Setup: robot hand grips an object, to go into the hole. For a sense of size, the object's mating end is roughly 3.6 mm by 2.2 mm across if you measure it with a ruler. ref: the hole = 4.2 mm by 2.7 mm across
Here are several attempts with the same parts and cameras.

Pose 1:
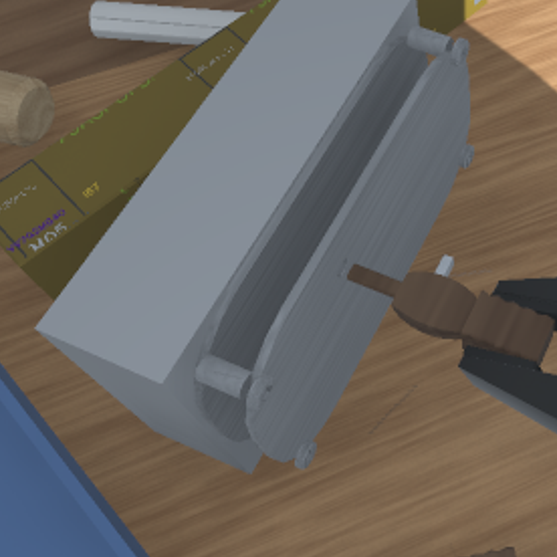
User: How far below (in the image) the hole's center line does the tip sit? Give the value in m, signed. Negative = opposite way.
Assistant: 0.000

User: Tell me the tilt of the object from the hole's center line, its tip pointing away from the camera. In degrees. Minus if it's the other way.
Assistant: 0
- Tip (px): (351, 271)
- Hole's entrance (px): (342, 268)
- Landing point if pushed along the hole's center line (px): (342, 268)
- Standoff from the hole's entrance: 0.002 m

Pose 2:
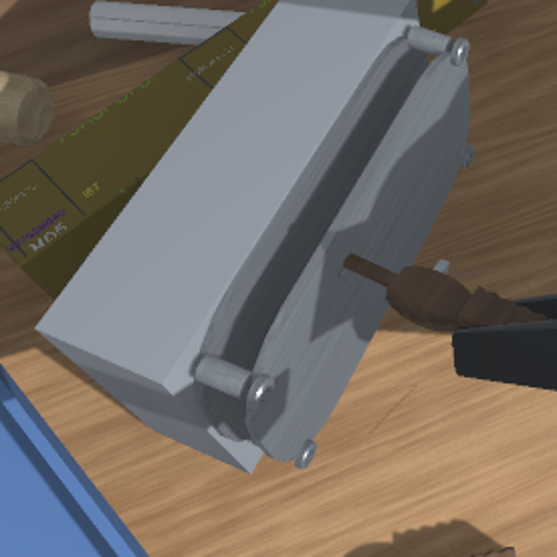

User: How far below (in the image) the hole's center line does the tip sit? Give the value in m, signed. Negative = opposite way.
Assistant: -0.002

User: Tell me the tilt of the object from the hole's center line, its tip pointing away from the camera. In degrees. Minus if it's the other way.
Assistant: -1
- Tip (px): (347, 259)
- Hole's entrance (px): (342, 268)
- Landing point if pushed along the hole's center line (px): (346, 259)
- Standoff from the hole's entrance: 0.000 m

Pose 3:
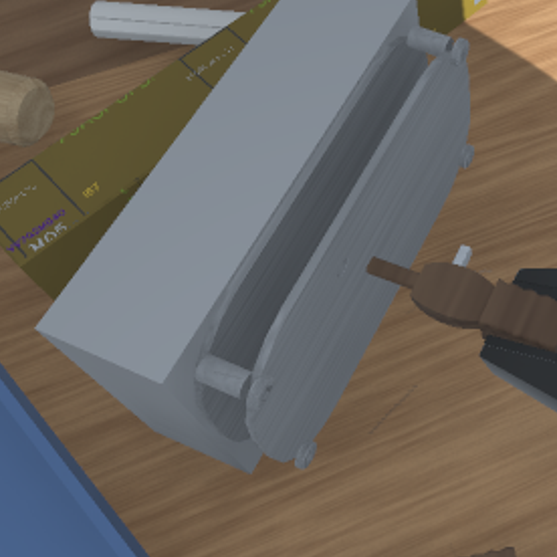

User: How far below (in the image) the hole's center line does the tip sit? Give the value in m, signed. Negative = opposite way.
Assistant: -0.003

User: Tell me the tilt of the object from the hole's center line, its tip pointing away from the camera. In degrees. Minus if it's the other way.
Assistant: 3
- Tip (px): (370, 264)
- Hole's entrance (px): (342, 268)
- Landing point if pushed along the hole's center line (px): (349, 256)
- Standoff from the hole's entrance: 0.005 m

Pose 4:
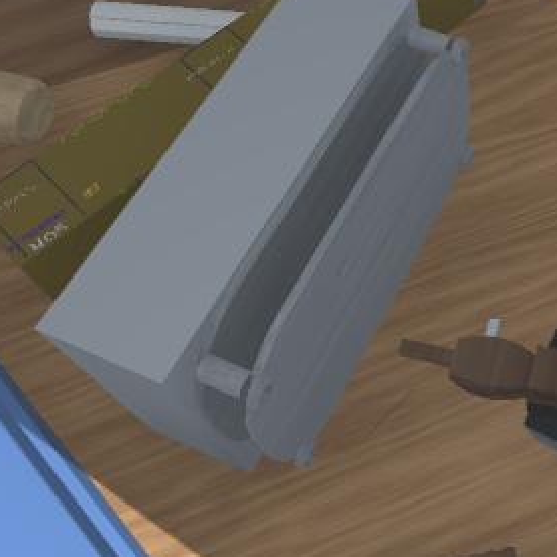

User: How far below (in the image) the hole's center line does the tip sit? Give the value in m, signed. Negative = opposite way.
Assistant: 0.010

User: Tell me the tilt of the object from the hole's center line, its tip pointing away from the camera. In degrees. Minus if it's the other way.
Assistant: -2
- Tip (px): (400, 347)
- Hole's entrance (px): (342, 268)
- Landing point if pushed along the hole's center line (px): (325, 316)
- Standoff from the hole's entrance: 0.017 m

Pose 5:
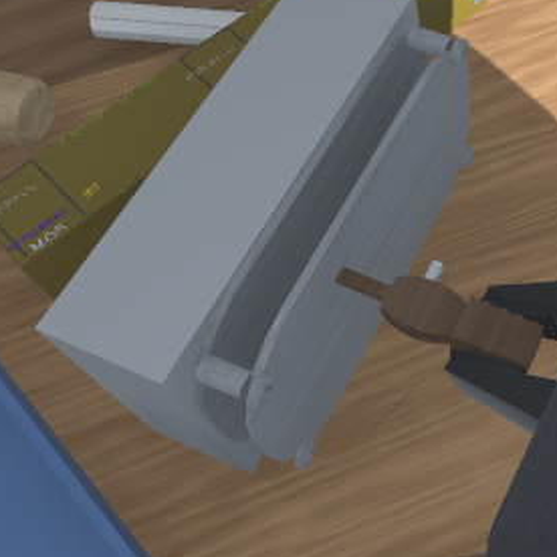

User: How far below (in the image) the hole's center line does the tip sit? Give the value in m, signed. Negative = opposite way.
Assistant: 0.001

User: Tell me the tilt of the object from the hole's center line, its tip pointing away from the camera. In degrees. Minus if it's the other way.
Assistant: -2
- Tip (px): (339, 274)
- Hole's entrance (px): (342, 268)
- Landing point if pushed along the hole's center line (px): (338, 274)
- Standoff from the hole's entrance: 0.000 m

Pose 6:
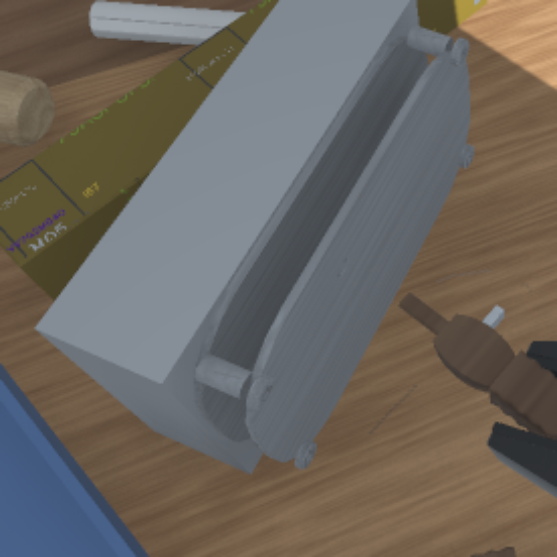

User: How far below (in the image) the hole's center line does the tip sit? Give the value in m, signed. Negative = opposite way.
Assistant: 0.001

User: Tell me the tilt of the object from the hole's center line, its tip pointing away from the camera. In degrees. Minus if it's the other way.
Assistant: 8
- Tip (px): (404, 299)
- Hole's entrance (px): (342, 268)
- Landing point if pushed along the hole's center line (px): (346, 276)
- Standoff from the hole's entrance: 0.013 m

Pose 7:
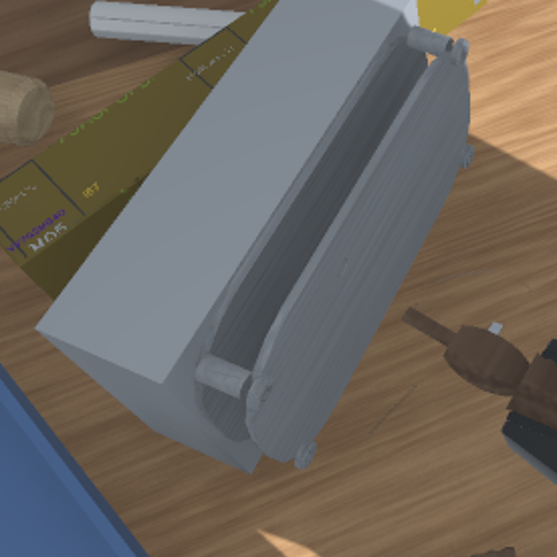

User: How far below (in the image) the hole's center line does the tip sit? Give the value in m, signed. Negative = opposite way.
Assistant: 0.004

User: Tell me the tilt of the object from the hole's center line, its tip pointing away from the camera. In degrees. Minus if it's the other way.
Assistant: -7
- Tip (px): (405, 313)
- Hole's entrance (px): (342, 268)
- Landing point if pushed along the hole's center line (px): (338, 286)
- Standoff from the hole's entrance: 0.015 m

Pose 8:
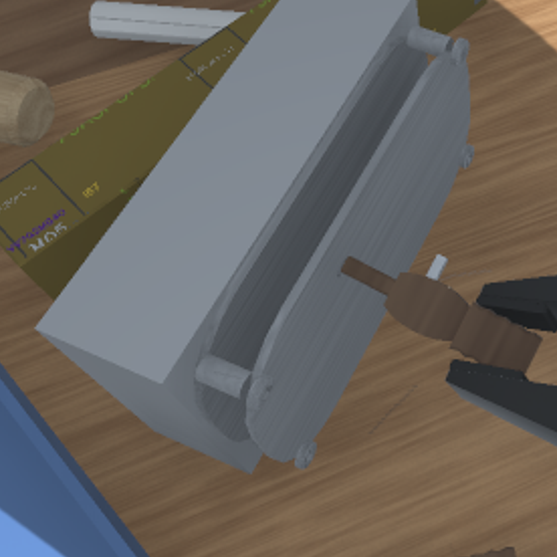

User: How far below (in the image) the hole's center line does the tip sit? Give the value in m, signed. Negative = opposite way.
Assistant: -0.001

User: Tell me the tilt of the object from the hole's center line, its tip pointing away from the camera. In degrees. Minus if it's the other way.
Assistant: -6
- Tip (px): (345, 263)
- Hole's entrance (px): (342, 268)
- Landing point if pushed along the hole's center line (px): (343, 263)
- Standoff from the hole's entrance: 0.000 m
